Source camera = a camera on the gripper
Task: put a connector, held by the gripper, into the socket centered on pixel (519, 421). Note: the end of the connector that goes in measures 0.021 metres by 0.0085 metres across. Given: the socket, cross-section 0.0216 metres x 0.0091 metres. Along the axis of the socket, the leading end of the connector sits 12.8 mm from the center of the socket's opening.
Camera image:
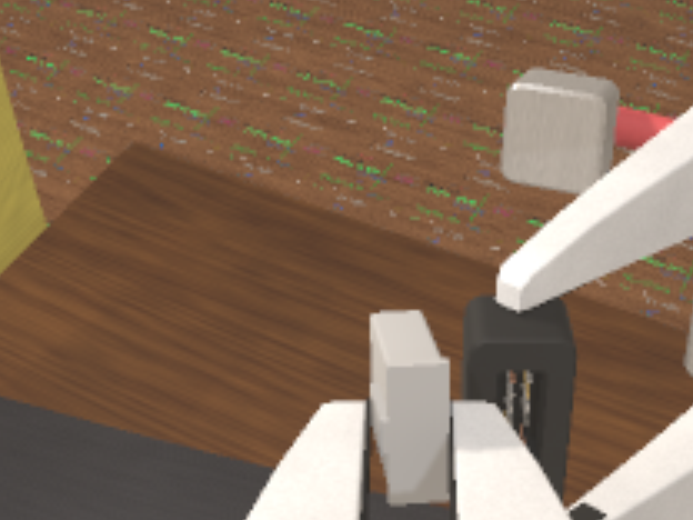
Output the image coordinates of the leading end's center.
(397, 370)
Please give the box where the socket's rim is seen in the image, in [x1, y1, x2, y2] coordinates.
[491, 371, 548, 468]
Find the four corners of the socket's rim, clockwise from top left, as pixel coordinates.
(497, 371), (548, 371), (540, 468), (491, 468)
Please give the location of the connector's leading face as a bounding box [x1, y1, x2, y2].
[369, 309, 423, 430]
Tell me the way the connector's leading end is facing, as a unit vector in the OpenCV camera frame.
[-0.15, -0.24, 0.96]
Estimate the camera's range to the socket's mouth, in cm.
22.2 cm
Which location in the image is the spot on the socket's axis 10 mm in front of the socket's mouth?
(523, 454)
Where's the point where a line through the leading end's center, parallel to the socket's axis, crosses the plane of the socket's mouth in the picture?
(397, 331)
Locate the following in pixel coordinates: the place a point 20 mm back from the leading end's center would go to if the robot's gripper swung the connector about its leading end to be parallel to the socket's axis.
(395, 442)
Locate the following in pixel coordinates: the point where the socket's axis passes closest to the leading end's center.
(525, 463)
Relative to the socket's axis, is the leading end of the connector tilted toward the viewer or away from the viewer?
away
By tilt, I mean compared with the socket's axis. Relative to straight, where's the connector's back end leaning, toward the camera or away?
It's leaning toward the camera.
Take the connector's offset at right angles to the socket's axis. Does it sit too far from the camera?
No.
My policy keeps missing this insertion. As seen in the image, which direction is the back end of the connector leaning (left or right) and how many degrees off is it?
Right, 9 degrees
